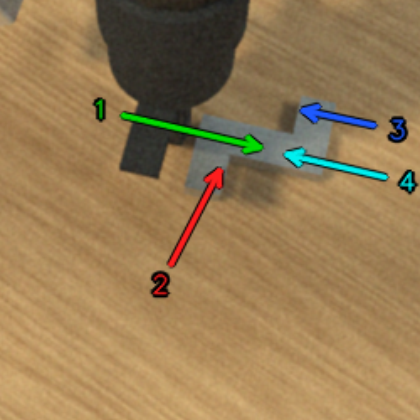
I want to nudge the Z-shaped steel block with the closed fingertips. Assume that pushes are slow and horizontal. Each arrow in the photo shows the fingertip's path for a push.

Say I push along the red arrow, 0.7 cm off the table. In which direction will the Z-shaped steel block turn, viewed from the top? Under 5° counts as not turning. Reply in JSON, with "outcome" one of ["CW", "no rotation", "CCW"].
{"outcome": "CW"}
